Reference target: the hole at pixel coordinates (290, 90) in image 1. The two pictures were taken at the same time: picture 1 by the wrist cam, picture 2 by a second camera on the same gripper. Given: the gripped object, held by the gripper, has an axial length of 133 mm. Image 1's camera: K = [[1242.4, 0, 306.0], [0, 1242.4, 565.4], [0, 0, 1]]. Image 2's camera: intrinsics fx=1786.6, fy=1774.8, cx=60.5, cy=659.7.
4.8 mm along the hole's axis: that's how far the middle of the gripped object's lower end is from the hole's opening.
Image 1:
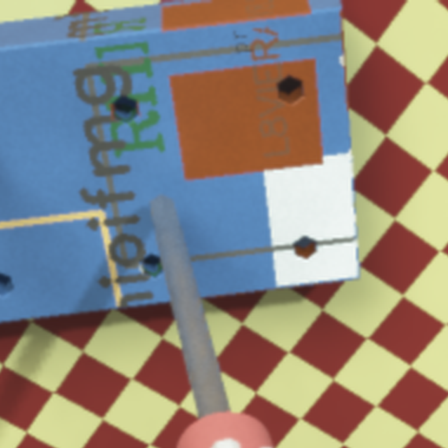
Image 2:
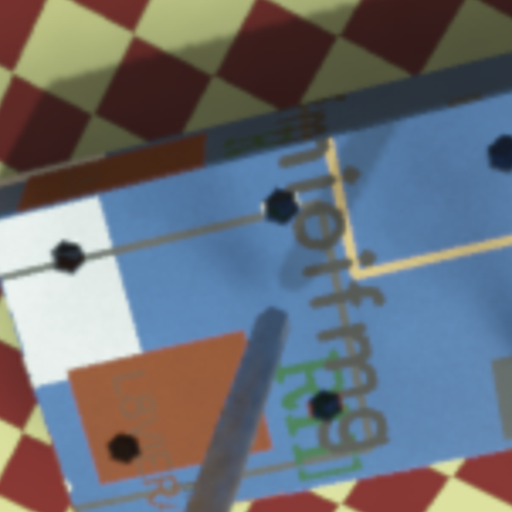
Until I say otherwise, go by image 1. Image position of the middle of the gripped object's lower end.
(161, 205)
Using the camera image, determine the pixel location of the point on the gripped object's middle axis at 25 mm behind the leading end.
(179, 275)
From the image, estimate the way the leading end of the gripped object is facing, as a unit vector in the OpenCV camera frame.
[-0.20, -0.67, 0.72]
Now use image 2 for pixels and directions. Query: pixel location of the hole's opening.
(123, 448)
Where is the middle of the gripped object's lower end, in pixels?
(273, 322)
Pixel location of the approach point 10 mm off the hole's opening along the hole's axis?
(118, 481)
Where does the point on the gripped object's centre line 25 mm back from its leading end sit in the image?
(249, 393)
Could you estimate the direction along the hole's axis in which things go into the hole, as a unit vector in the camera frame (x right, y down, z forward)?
[0.09, -0.55, 0.83]
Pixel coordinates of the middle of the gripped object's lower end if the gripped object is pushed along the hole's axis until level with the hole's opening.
(273, 308)
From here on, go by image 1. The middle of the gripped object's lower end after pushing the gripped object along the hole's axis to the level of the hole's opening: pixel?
(161, 195)
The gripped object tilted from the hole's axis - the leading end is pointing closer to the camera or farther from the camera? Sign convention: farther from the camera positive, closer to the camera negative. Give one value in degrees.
-4.4
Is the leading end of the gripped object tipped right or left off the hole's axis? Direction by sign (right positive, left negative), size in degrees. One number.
-6.4
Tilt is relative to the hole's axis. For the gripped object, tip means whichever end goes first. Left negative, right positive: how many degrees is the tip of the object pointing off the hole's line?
-6.4°
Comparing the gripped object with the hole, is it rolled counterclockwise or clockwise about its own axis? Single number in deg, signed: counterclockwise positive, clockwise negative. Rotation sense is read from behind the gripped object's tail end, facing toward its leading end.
-5.2
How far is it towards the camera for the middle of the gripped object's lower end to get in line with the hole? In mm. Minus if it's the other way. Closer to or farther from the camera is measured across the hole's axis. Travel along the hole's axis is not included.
16.7
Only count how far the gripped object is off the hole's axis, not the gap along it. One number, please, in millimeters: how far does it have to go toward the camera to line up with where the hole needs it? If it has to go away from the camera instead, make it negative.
+16.7 mm
